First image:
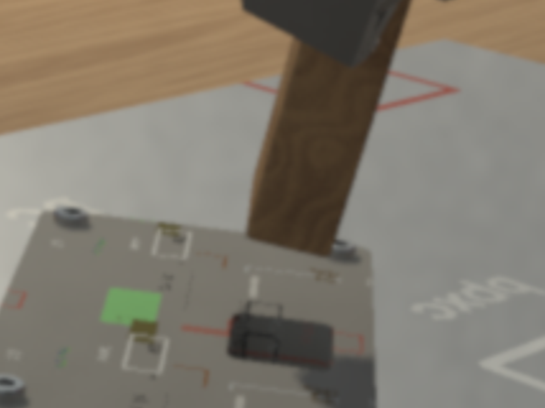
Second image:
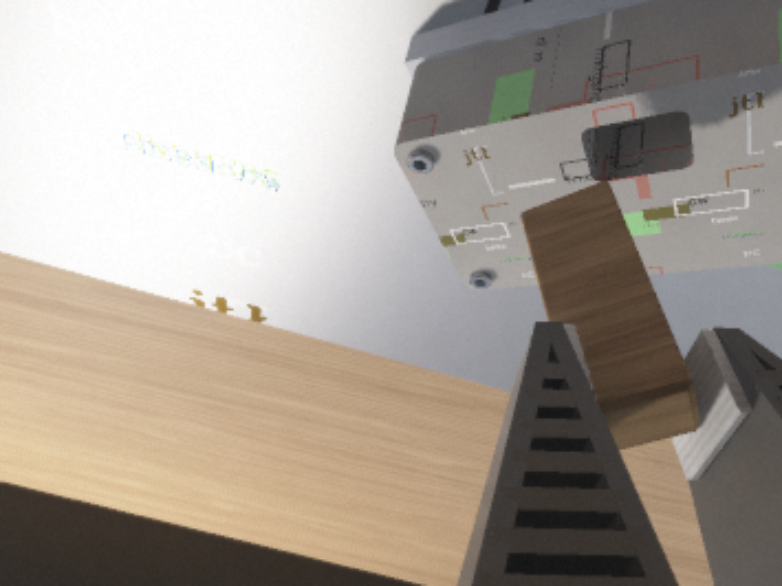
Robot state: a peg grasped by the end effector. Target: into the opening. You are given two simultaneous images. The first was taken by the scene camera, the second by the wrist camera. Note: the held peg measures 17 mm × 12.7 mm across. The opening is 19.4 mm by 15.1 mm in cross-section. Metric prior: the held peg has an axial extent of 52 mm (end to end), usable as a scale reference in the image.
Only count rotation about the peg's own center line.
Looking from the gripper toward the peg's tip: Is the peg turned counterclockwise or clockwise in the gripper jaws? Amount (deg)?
counterclockwise, 28.8°

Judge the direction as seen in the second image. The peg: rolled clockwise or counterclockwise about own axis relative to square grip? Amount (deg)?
counterclockwise, 28.8°

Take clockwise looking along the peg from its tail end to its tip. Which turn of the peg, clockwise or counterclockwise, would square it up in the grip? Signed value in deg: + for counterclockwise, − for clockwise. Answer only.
-28.8

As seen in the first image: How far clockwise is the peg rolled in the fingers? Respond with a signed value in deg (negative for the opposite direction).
-28.8
